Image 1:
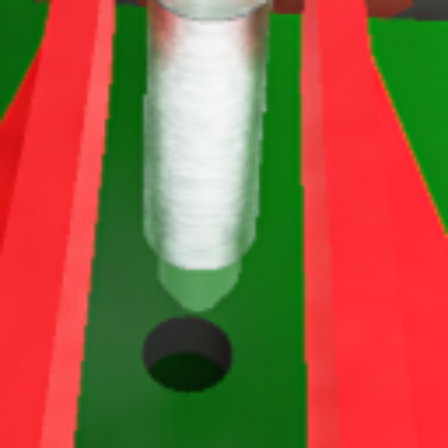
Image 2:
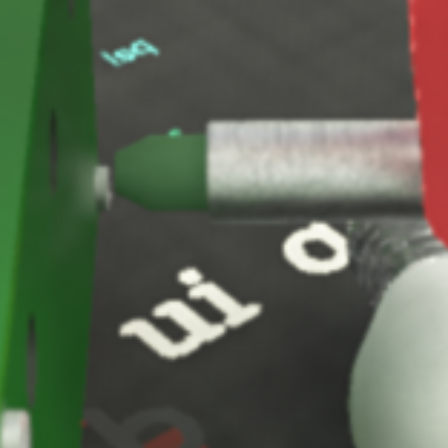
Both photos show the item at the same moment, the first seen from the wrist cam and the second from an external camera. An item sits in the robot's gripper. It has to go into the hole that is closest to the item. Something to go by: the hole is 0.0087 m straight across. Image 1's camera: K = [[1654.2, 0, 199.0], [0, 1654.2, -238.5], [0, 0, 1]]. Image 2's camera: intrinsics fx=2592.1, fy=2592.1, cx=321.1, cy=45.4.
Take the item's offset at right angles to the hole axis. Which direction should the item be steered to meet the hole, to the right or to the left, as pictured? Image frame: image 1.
It should be steered to the left.
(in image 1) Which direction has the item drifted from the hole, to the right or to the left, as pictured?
It has drifted to the right.
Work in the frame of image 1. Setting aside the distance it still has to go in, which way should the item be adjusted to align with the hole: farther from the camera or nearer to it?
Nearer
